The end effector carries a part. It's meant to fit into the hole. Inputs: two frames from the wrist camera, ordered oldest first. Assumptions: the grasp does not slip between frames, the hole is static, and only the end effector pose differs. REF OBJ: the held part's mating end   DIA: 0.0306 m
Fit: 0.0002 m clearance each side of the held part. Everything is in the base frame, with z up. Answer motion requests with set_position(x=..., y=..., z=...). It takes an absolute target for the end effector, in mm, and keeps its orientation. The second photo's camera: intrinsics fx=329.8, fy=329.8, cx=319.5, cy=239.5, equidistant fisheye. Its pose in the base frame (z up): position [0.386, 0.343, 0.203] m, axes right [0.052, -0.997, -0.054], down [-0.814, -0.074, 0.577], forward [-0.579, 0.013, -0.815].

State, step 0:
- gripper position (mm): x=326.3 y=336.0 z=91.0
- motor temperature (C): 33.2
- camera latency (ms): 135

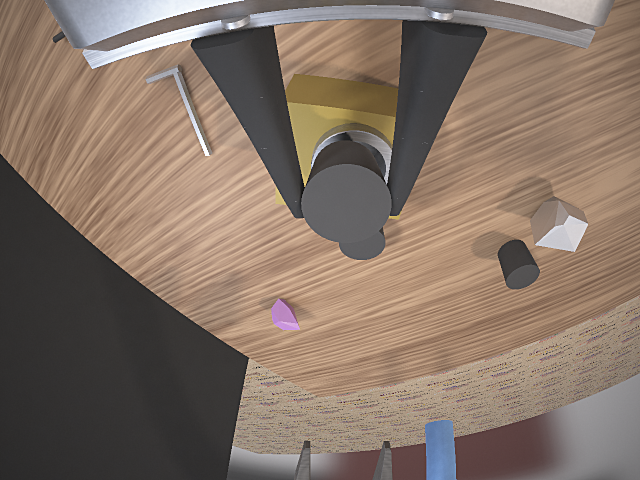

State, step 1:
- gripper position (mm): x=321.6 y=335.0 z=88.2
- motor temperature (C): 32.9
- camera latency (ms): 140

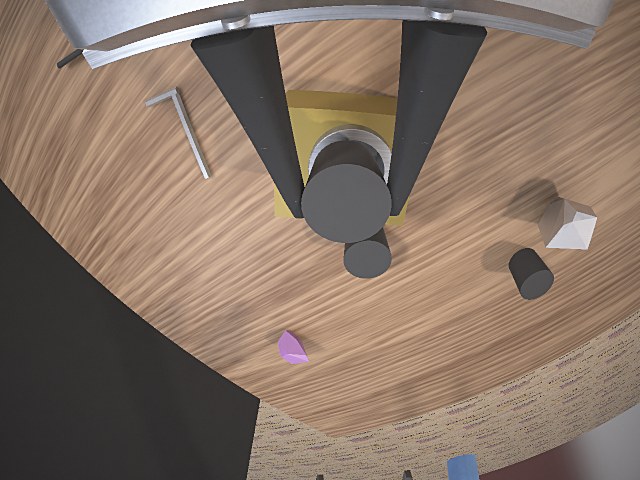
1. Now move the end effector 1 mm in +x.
set_position(x=322.6, y=335.0, z=88.2)
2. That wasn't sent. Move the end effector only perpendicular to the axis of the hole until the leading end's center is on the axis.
set_position(x=317.9, y=331.5, z=88.2)
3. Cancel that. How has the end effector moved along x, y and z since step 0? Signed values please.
x=-4.7 y=-1.0 z=-2.8
